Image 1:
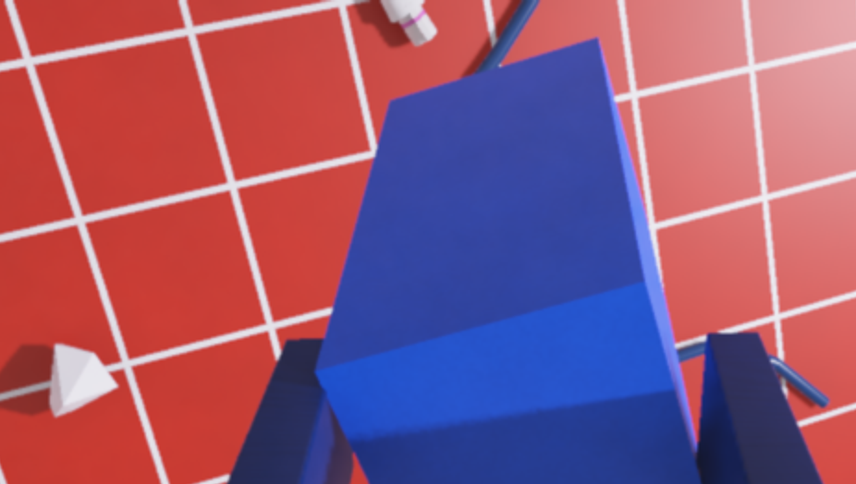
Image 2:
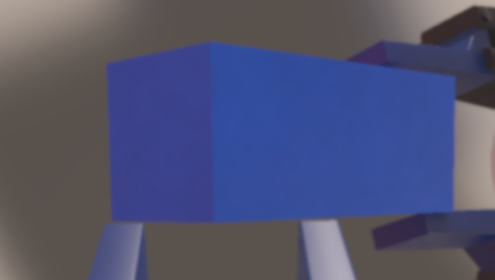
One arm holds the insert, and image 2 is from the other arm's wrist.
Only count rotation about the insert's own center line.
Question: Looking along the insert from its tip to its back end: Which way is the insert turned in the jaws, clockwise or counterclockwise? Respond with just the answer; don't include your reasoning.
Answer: Clockwise

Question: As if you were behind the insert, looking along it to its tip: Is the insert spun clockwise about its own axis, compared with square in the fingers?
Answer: No

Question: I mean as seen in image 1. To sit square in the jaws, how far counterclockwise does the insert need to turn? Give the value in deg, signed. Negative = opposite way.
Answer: -16

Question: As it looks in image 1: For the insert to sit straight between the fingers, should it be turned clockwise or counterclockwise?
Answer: Clockwise
